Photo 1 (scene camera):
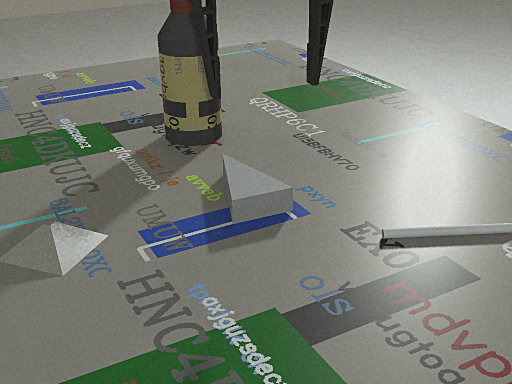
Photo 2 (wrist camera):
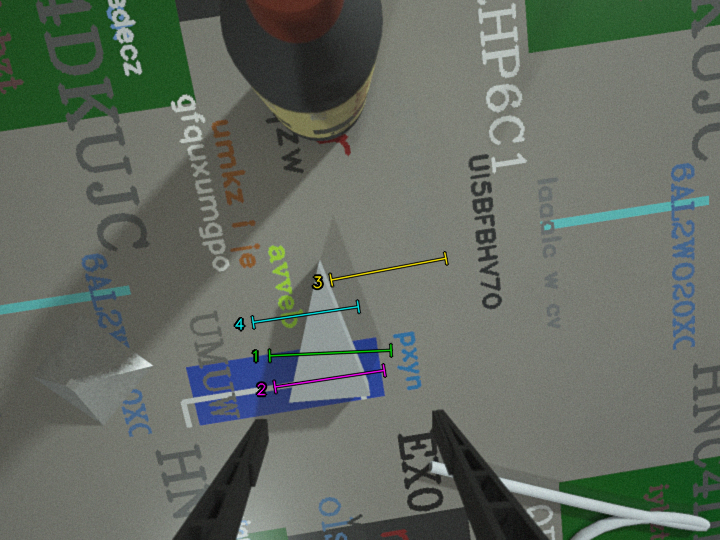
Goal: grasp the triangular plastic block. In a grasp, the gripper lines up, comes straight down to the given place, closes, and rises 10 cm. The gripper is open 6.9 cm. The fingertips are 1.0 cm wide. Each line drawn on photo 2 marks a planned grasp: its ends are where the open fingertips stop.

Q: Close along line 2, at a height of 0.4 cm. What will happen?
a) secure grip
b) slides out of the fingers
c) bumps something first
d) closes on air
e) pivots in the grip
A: a
